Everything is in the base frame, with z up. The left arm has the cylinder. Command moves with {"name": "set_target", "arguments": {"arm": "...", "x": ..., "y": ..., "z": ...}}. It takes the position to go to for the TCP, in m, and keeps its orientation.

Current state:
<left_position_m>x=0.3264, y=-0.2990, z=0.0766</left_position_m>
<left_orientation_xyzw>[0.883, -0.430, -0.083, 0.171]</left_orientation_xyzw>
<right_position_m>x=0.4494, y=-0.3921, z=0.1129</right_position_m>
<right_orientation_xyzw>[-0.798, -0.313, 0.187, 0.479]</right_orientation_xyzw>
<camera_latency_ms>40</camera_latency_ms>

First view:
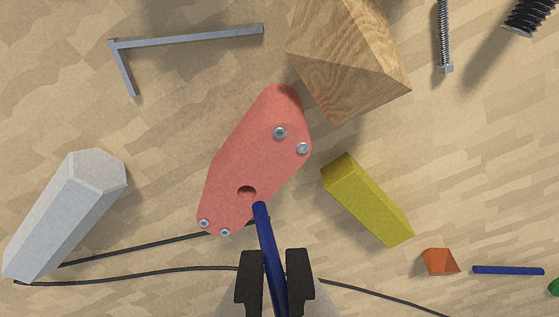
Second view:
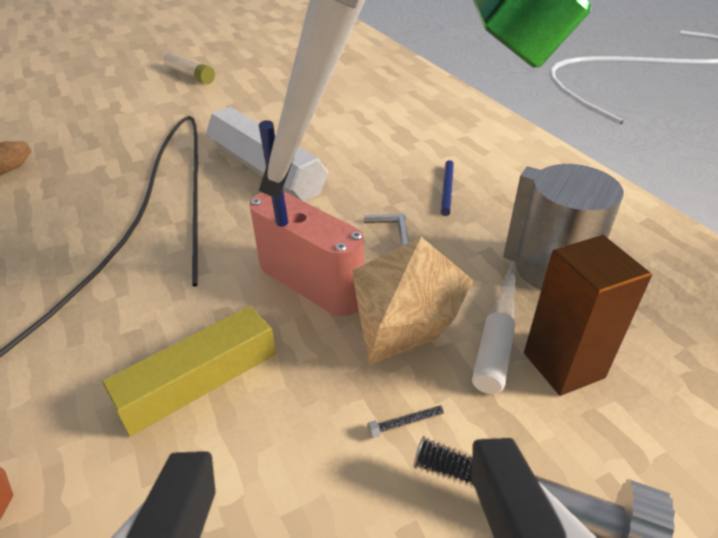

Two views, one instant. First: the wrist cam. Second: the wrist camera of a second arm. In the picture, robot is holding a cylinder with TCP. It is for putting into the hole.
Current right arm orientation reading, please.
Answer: [-0.798, -0.313, 0.187, 0.479]
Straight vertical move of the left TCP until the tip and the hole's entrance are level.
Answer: {"name": "set_target", "arguments": {"arm": "left", "x": 0.3264, "y": -0.2990, "z": 0.0759}}
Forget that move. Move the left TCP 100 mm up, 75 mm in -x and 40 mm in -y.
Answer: {"name": "set_target", "arguments": {"arm": "left", "x": 0.2514, "y": -0.3390, "z": 0.1766}}
